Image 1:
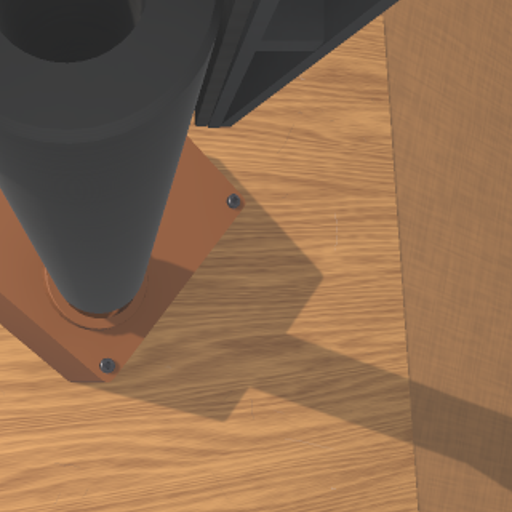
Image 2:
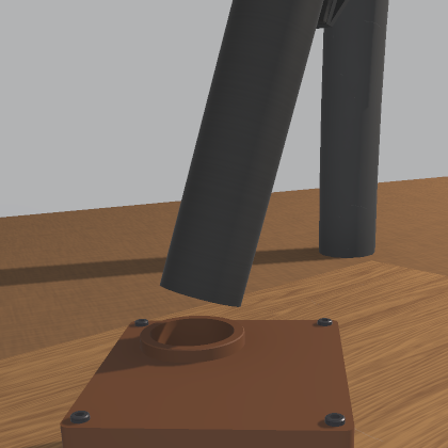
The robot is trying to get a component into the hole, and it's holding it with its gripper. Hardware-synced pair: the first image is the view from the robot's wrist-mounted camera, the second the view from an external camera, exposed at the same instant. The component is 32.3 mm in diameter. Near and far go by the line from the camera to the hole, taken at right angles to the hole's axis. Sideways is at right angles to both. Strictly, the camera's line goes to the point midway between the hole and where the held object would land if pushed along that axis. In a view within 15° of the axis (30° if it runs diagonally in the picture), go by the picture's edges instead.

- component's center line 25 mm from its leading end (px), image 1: [96, 248]

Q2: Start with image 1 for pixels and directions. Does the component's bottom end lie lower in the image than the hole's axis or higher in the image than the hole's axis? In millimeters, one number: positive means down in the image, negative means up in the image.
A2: -2.3

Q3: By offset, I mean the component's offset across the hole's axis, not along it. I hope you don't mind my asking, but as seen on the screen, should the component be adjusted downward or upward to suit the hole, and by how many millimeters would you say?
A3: Downward, 2.3 mm

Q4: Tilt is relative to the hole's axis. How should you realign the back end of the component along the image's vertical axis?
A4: Tilt it down

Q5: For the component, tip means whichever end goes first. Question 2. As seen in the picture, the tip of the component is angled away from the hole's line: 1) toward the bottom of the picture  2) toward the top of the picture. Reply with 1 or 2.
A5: 1
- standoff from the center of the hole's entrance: 13.6 mm
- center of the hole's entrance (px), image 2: [192, 331]
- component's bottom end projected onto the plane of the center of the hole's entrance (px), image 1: [86, 274]
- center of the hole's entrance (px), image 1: [98, 274]
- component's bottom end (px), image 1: [98, 267]
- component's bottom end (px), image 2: [200, 295]
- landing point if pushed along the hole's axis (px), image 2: [202, 328]
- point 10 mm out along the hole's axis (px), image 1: [107, 269]

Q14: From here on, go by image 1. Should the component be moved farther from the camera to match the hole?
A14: Yes
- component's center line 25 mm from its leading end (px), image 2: [217, 232]

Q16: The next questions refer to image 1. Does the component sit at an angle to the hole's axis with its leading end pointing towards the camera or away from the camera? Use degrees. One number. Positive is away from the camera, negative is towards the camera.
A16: 17

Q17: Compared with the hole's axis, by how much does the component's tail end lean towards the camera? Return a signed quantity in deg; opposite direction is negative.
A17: 17
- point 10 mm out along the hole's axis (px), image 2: [190, 306]

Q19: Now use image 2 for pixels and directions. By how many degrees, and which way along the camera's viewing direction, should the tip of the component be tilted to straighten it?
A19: 10° away from the camera

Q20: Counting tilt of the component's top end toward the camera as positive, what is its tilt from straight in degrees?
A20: -10°
